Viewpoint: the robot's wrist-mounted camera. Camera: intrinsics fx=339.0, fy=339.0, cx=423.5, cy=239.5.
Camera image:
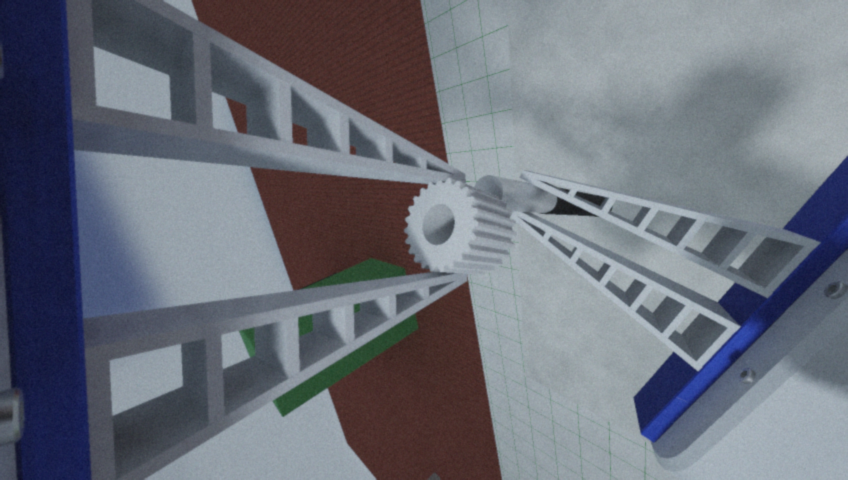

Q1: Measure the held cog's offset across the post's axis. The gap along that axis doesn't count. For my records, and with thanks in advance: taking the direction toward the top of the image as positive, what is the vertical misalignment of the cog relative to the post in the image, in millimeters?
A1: -14.4 mm

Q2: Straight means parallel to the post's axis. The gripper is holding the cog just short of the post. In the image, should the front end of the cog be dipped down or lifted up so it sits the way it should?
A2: up
